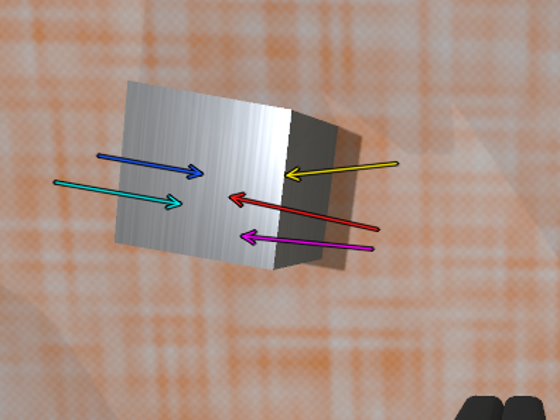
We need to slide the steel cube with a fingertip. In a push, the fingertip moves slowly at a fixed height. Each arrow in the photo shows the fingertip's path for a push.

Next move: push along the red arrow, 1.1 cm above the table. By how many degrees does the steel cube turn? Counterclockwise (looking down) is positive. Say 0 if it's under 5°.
-29
